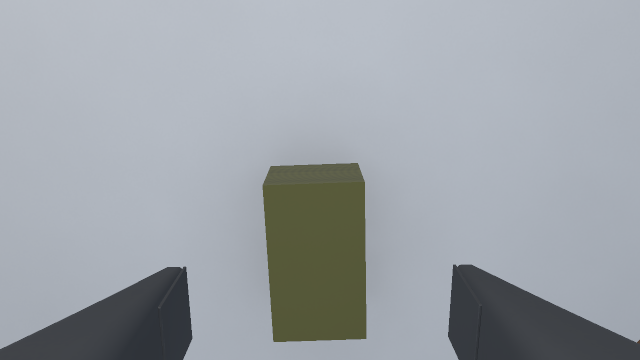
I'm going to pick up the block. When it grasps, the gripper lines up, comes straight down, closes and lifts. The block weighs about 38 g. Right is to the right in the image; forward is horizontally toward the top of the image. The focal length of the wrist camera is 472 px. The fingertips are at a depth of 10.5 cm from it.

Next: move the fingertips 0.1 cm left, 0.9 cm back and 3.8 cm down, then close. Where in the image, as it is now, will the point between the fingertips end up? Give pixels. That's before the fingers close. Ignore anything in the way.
(317, 264)

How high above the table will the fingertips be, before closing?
3.0 cm

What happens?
The fingers miss it, and close on air.

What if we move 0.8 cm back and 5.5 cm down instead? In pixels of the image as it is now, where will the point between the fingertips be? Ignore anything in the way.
(319, 240)

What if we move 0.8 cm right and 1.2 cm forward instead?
(355, 252)

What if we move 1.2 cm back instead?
(320, 350)

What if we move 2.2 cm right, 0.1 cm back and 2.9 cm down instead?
(399, 251)

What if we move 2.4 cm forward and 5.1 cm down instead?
(319, 152)

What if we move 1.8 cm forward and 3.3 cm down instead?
(319, 184)

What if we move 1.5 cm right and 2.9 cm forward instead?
(392, 175)
